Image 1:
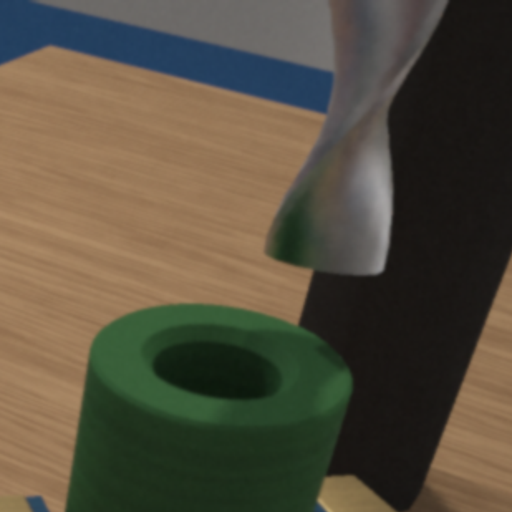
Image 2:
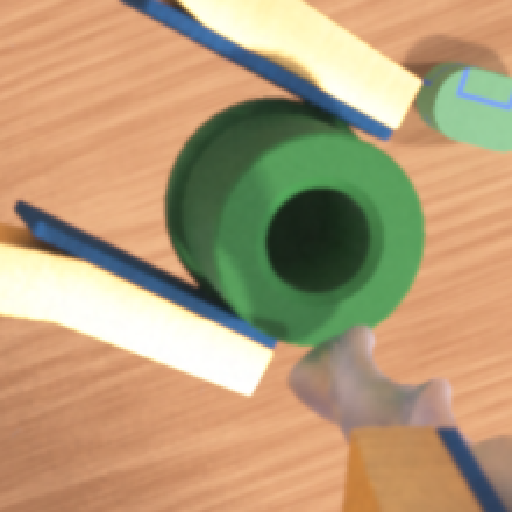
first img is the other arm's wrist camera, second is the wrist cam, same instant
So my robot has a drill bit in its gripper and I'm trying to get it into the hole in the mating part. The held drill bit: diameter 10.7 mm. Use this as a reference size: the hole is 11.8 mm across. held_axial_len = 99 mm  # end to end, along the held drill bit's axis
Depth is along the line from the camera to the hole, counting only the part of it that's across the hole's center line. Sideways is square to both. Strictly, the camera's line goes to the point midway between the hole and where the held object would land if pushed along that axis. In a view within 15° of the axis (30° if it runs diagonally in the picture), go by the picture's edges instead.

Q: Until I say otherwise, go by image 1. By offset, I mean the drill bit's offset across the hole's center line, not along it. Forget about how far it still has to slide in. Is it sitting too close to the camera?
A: No

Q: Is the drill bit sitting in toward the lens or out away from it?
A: out

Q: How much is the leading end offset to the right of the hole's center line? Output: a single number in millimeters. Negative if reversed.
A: 7

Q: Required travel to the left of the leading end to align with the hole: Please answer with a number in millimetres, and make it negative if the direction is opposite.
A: 7

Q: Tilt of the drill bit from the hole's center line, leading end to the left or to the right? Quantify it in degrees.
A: 2° right

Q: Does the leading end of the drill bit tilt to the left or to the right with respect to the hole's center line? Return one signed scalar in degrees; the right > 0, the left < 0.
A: 2
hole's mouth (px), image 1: [219, 360]
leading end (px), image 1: [322, 260]
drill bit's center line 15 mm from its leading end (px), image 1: [361, 95]
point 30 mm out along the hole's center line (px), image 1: [299, 14]
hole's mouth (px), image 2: [320, 242]
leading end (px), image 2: [330, 361]
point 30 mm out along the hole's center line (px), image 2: [387, 290]
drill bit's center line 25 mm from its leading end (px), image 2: [394, 413]
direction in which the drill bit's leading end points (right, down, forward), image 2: [-0.09, -0.30, 0.95]
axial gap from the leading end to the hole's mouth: 7 mm
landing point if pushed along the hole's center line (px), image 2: [317, 348]
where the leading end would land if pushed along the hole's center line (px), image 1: [304, 326]

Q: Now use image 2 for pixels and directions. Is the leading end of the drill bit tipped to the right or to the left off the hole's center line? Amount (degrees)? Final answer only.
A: 2° left

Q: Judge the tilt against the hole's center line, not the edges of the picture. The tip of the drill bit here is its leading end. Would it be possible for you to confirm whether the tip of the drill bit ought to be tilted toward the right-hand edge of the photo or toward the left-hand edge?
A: It ought to be tilted toward the right-hand edge.

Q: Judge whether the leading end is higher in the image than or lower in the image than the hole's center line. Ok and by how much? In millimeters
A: 12 mm lower

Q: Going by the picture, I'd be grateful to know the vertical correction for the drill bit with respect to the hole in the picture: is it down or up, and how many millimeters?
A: Up, 12 mm
